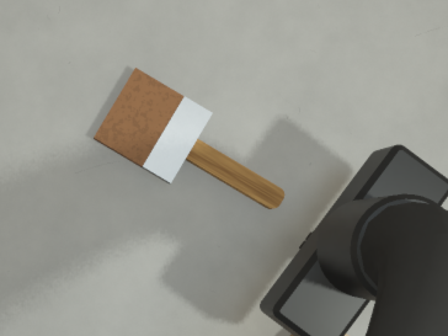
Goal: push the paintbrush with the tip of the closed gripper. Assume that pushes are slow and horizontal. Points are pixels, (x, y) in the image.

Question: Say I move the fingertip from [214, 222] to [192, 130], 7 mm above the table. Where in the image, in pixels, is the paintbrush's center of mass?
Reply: [178, 141]

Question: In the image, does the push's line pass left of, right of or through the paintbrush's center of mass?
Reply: Right of it

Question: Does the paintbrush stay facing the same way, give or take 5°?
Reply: No.
